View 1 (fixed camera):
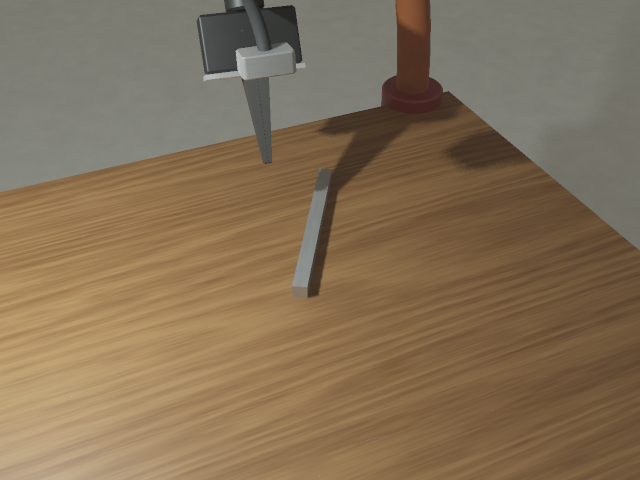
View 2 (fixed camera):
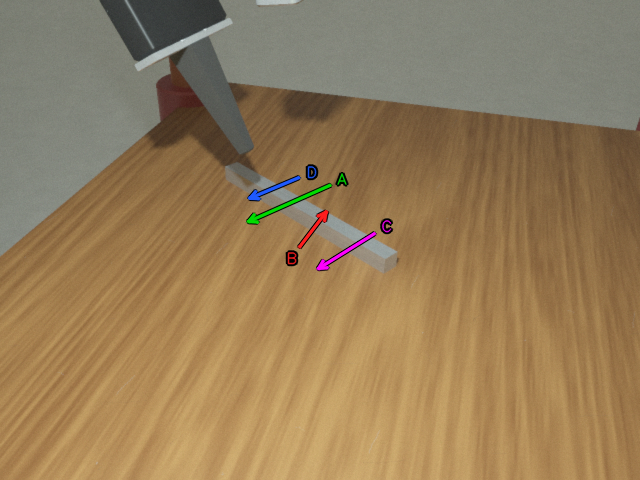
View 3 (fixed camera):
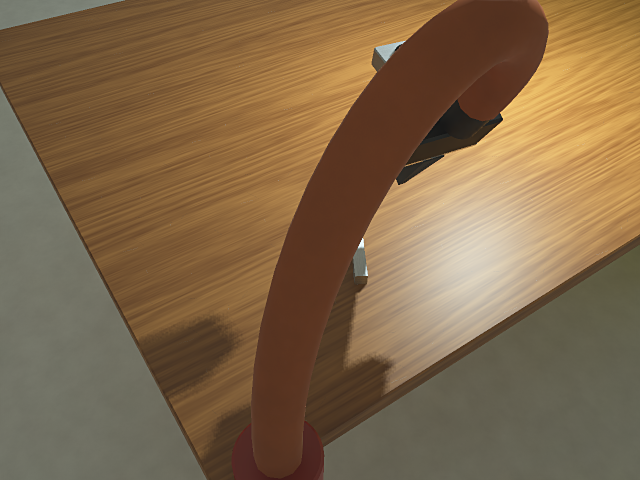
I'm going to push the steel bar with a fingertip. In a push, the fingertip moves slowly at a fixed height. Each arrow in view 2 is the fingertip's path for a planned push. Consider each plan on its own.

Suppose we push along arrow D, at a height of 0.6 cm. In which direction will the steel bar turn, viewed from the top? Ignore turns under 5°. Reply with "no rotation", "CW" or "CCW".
CCW

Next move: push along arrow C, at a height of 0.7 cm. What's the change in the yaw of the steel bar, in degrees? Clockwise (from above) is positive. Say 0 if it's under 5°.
29
